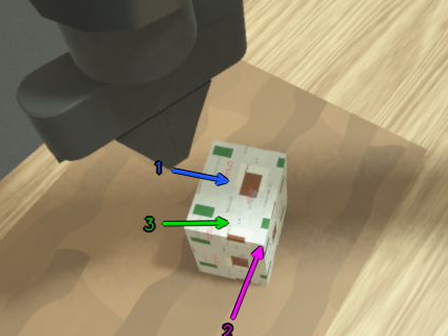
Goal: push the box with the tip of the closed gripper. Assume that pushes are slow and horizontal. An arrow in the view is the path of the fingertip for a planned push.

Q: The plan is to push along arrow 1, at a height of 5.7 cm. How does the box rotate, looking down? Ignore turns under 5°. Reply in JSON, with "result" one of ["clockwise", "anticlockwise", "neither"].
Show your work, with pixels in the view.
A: The push goes from [173, 170] to [226, 180].
In the view, it goes mostly right.
The center of mass is at [241, 215]. Projected to the push's height, it's at [240, 211].
The push's line passes above the center of mass.
Pushing right, above the center of mass, turns it clockwise.
Answer: {"result": "clockwise"}
